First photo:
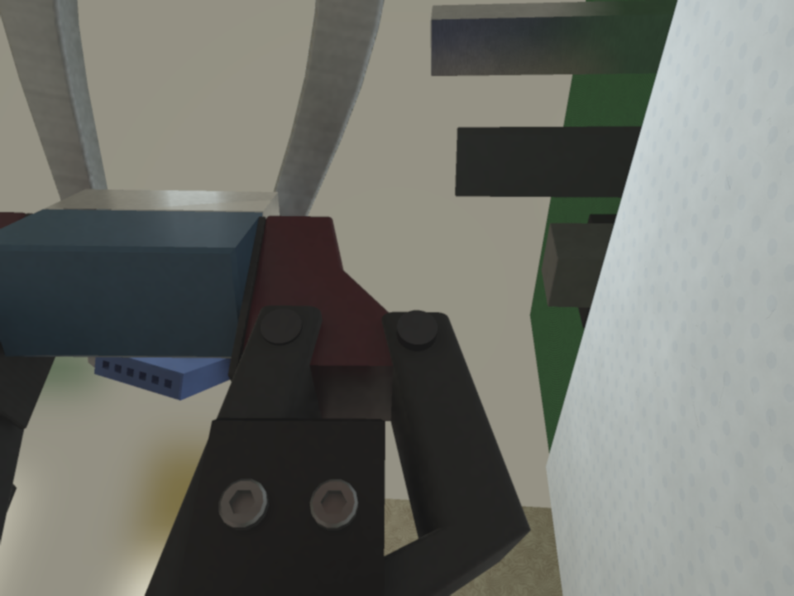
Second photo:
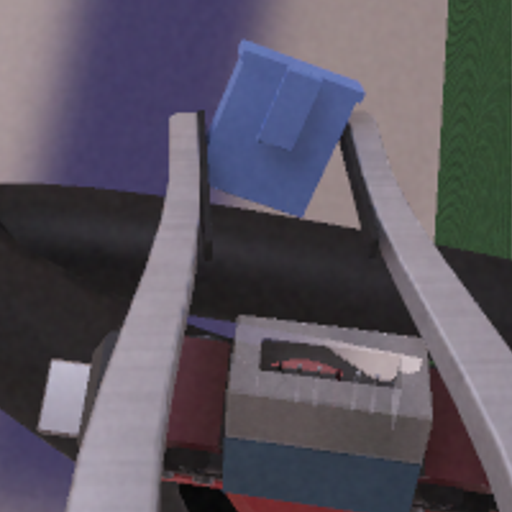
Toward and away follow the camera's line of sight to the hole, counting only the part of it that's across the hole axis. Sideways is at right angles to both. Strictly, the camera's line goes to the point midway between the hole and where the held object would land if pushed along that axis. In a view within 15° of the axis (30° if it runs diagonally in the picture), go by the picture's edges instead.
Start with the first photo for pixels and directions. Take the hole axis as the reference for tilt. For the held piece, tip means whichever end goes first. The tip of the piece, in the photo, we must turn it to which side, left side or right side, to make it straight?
right
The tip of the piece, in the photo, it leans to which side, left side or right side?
left
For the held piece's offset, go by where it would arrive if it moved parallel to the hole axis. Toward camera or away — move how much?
34 mm toward the camera.
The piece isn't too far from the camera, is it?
Yes, it is.
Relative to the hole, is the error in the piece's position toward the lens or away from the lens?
Away from the lens
